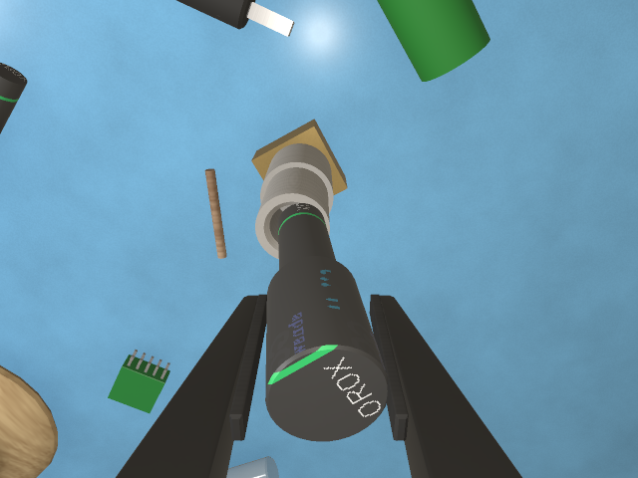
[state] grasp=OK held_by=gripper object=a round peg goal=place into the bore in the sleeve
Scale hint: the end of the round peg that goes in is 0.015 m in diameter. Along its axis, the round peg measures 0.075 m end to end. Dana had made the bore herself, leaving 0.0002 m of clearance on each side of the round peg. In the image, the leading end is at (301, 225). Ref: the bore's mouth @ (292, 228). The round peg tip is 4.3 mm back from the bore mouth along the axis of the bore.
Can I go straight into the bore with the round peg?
No. Tilt the round peg's back end 6° to the left, pivoting on its leading end. Move the round peg 2.7 mm to the left and 3.4 mm further from the camera. Then push it straight in.

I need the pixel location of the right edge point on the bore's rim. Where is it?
(315, 231)

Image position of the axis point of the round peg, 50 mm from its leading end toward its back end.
(315, 314)

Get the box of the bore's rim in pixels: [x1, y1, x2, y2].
[269, 207, 315, 249]

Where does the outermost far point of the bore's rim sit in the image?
(290, 249)

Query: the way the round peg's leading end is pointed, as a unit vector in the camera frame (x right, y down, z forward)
[-0.10, -0.41, 0.91]

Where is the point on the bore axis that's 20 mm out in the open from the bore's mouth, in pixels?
(288, 256)

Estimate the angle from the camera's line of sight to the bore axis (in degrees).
23°

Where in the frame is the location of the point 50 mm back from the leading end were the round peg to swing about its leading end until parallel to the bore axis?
(293, 314)

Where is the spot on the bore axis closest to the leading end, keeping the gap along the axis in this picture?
(291, 234)

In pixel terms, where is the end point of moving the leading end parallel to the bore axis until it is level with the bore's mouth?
(302, 220)
